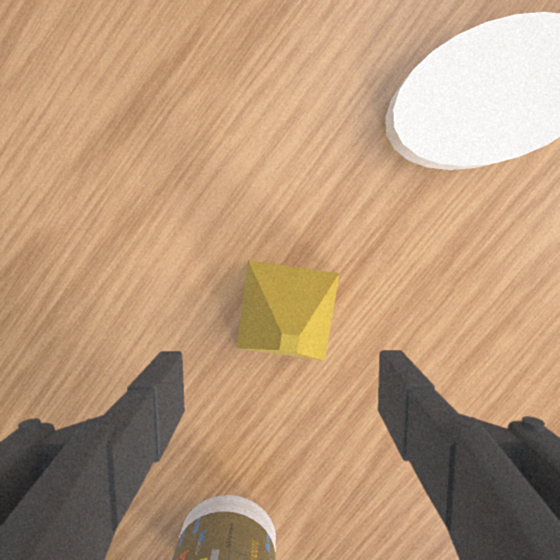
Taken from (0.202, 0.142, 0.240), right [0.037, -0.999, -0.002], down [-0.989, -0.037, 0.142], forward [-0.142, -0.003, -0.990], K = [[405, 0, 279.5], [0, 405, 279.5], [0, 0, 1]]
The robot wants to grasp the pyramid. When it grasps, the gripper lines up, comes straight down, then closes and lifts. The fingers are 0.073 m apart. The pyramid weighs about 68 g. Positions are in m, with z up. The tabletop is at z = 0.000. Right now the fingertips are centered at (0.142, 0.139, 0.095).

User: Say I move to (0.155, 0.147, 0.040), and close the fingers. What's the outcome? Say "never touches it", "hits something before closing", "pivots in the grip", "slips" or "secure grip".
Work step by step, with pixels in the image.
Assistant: Open fingertips: (194, 315) and (338, 315)
Their height above the table: 0.040 m
Way in: clear.
The fingers overlap it by 0.025 m from their tips.
Width at the pads: 0.026 m
Once gripped, the pads press on it about 20° from head-on.
Weight: about 68 g
Center of mass: (287, 318), 0.005 m horizontally from the middle of where it's gripped
The pads can hold that.
Answer: secure grip

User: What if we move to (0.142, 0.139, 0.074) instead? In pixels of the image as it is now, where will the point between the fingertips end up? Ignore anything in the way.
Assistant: (280, 362)

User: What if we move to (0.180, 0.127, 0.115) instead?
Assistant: (326, 294)

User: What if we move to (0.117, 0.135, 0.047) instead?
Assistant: (288, 392)

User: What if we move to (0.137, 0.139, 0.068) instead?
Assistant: (280, 369)

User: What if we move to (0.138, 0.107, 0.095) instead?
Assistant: (365, 396)

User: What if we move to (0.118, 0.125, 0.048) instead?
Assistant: (307, 392)

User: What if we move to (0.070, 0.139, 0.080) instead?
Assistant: (274, 524)

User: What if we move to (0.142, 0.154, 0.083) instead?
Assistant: (246, 368)
